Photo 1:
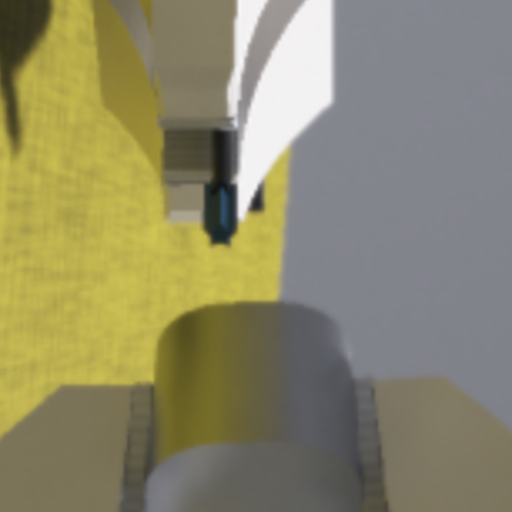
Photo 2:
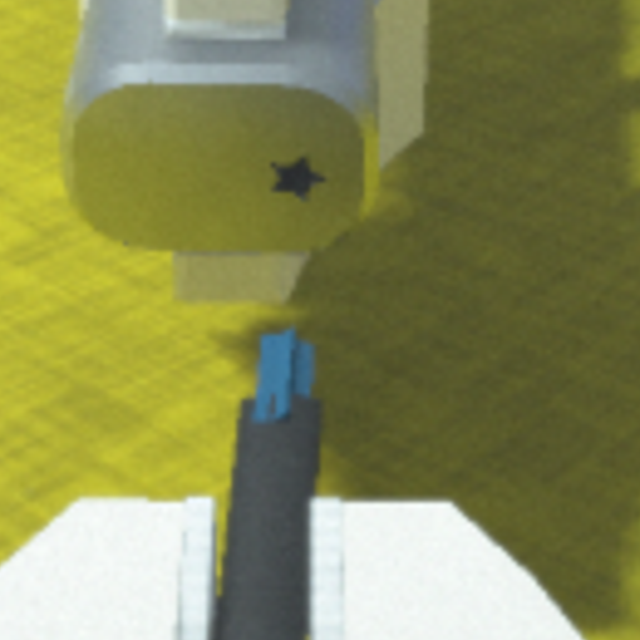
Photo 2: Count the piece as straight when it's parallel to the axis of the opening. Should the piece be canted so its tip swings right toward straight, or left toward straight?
Left

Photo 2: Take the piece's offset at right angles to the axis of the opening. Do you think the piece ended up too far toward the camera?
No

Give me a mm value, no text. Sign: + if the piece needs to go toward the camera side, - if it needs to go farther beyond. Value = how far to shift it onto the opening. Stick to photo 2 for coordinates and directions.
2.9

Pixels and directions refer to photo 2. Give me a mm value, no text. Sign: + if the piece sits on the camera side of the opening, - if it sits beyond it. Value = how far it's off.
-2.9
